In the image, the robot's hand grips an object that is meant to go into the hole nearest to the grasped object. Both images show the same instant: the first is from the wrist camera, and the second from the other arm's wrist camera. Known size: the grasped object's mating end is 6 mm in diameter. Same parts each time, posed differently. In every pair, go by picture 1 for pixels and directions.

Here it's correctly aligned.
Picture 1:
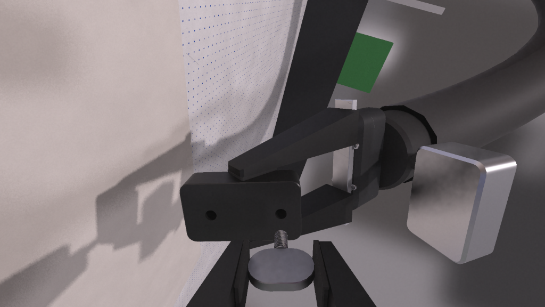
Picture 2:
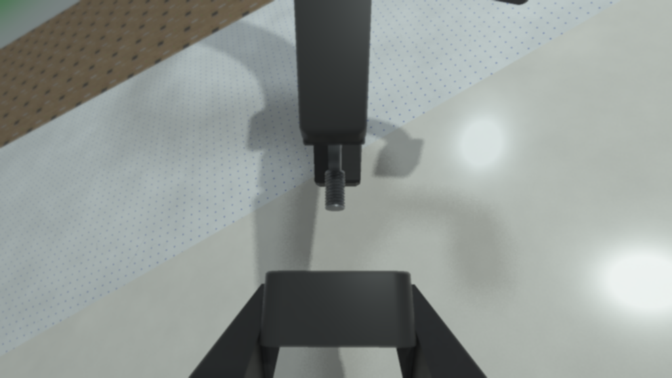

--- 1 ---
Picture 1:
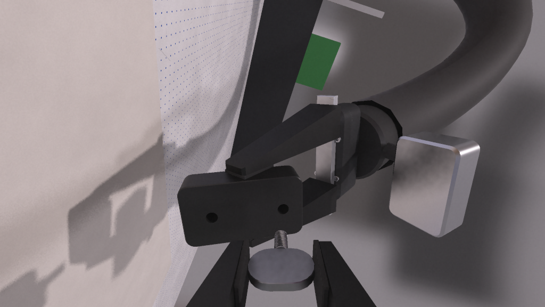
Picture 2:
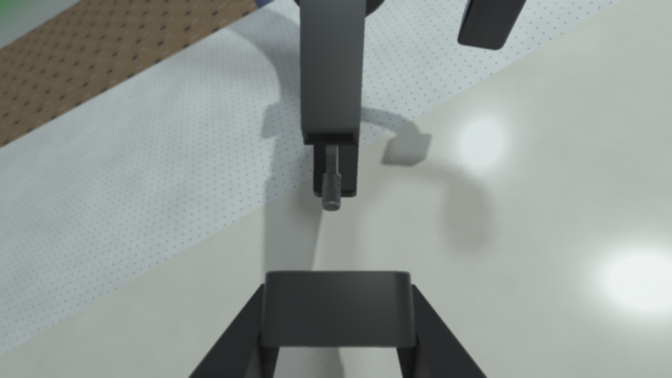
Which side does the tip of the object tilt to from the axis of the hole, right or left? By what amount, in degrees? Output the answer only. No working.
Right, 10°
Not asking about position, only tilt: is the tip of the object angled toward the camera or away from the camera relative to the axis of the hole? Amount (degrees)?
Away, 3°
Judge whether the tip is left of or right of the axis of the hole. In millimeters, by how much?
Left, 5.1 mm
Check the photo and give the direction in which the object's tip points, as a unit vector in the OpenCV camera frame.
[0.03, -0.31, 0.95]

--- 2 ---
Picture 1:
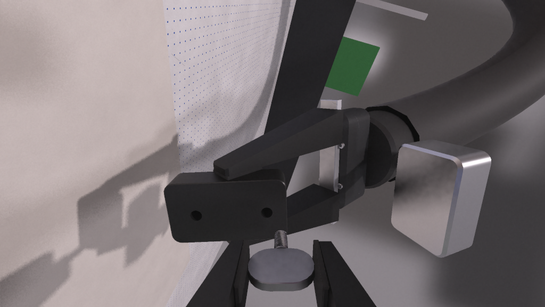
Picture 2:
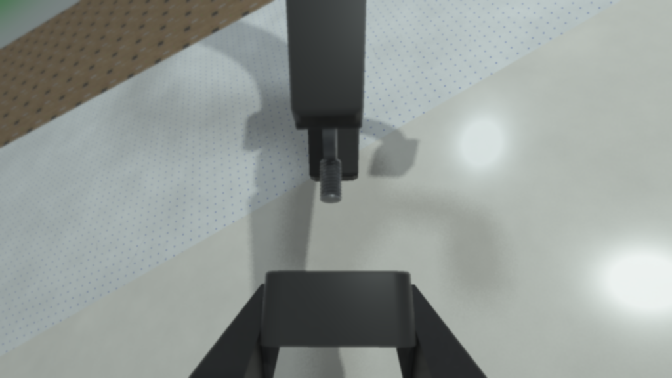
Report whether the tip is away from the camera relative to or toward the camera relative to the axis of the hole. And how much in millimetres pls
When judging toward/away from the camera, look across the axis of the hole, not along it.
Away, 0.9 mm
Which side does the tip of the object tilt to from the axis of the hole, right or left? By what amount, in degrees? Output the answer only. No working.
Right, 2°
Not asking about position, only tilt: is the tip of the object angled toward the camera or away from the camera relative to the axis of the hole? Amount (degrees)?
Toward, 1°
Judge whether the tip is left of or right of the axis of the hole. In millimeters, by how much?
Right, 6.9 mm
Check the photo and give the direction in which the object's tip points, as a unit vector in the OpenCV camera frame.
[0.03, -0.31, 0.95]

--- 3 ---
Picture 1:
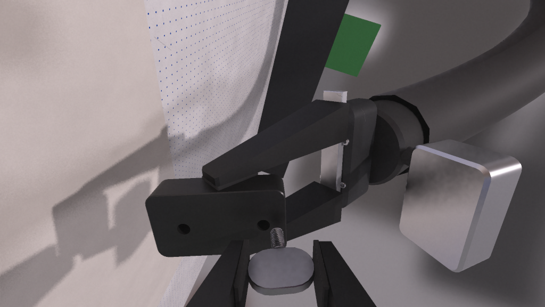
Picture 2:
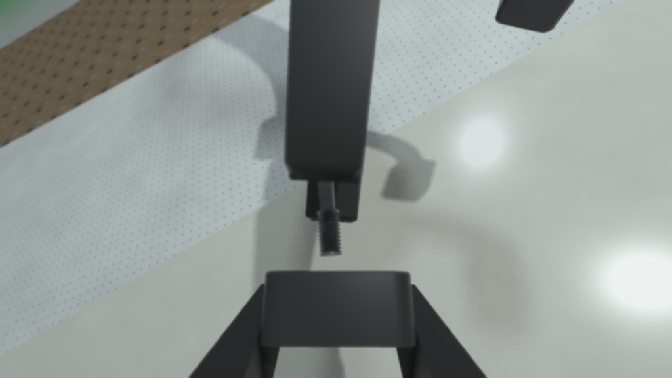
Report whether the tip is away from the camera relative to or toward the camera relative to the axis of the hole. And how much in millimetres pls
Away, 0.7 mm
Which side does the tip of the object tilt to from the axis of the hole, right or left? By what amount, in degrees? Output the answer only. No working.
Left, 3°
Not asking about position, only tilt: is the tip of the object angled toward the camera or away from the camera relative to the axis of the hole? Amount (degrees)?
Toward, 4°
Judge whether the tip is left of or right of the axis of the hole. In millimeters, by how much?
Right, 6.1 mm
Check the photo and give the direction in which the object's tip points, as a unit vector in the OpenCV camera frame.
[-0.07, -0.42, 0.90]
